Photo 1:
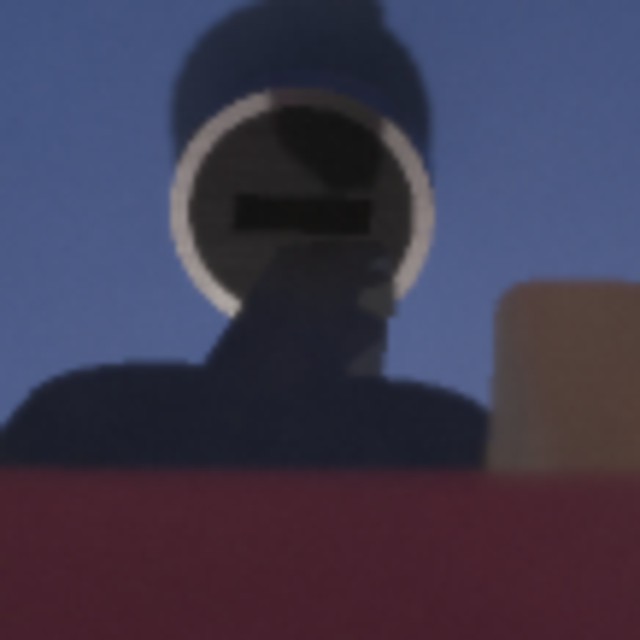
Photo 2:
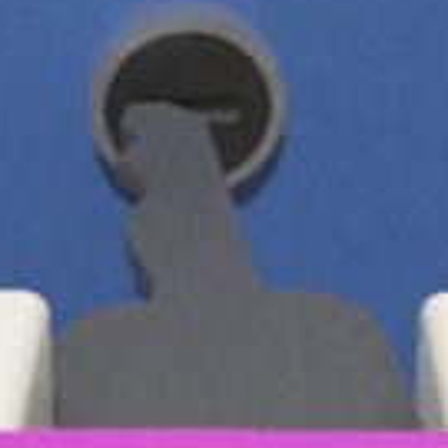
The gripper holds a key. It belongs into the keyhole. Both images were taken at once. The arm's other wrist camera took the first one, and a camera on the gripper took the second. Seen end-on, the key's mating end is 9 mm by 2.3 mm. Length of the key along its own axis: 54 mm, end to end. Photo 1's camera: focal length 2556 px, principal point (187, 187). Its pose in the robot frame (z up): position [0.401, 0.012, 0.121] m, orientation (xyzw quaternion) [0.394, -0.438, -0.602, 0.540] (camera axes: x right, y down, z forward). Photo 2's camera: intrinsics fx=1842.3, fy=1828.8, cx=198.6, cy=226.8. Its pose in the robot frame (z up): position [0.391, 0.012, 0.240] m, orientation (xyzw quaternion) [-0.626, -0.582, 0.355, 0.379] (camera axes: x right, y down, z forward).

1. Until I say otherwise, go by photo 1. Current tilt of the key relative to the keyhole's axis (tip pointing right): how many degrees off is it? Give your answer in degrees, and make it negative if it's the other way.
6

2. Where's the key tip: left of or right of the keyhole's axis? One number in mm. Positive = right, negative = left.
4

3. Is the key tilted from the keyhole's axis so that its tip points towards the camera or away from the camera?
Away

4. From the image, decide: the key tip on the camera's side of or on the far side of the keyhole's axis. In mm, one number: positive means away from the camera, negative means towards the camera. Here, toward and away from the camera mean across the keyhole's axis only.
1

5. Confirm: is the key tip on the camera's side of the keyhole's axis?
No

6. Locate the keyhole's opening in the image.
(301, 214)

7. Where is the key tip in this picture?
(355, 256)

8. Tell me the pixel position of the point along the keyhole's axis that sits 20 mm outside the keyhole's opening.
(278, 322)

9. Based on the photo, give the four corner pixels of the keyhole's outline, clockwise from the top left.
(231, 194), (371, 198), (370, 235), (231, 230)

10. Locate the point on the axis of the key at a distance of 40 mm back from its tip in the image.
(248, 454)

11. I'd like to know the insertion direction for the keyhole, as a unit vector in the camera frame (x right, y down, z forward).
[0.11, -0.30, 0.95]

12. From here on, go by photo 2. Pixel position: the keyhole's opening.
(187, 109)

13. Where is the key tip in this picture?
(146, 113)

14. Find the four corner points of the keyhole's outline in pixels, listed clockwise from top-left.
(135, 98), (239, 94), (239, 120), (135, 124)

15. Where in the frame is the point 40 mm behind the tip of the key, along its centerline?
(226, 391)

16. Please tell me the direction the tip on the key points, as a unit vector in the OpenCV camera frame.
[-0.16, -0.53, 0.83]

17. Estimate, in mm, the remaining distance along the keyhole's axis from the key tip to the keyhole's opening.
4 mm

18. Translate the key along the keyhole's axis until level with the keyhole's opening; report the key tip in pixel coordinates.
(144, 96)

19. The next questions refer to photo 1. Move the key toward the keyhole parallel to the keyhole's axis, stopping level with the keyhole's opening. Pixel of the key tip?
(358, 237)

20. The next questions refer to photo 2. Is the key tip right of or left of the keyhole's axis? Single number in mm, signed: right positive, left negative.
-4

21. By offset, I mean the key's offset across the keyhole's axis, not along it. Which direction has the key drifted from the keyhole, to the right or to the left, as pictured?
It has drifted to the left.
